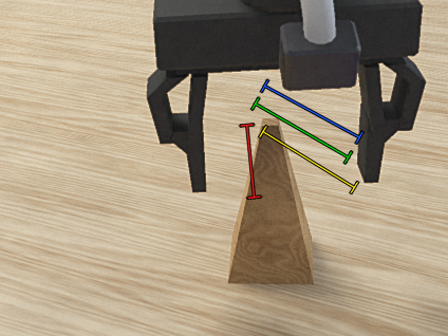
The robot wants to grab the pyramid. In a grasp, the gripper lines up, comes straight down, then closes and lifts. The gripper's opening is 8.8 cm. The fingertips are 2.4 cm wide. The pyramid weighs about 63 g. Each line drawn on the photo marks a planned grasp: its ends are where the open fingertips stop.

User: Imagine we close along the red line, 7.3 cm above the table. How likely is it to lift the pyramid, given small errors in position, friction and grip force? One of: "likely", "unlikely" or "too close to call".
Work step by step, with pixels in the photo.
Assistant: Open fingertips: (254, 197) and (246, 125)
Way in: clear.
The fingers overlap it by 2.3 cm from their tips.
Width at the pads: 1.9 cm
Once gripped, the pads press on it about 15° from head-on.
Weight: about 63 g
Center of mass: (270, 220), 0.6 cm horizontally from the middle of where it's gripped
The pads can hold that.
Answer: likely
